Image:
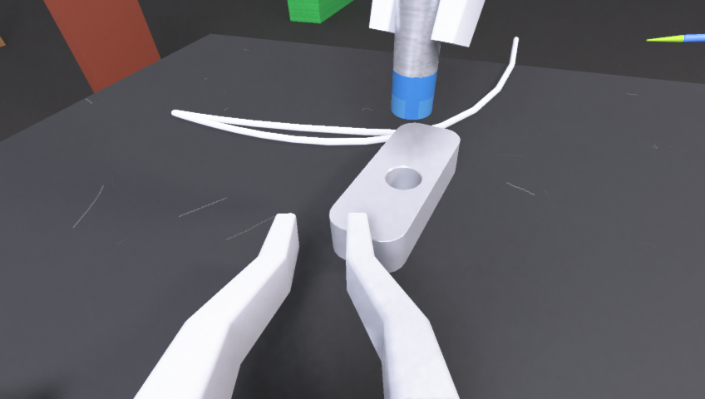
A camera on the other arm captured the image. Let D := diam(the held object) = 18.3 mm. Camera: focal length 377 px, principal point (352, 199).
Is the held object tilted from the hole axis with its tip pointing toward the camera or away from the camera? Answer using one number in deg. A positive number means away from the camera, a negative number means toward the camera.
1
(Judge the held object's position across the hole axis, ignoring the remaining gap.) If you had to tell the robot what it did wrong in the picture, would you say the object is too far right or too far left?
I'd say it's too far right.
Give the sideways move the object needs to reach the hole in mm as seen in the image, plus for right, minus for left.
-2 mm
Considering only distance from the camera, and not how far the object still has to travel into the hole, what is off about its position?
It is too close to the camera
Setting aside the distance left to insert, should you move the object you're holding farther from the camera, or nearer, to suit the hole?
Farther
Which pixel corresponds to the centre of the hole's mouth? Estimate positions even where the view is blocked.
(403, 177)
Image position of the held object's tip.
(411, 109)
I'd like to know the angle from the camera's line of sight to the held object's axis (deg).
60
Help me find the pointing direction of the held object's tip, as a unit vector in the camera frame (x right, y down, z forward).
[0.03, 0.73, 0.68]
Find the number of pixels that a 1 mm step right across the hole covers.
1.9
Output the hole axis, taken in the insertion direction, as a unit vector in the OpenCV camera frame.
[0.05, 0.74, 0.67]
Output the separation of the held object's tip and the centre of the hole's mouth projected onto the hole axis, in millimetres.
41
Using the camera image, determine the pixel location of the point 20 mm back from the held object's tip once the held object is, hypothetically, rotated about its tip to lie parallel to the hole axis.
(413, 66)
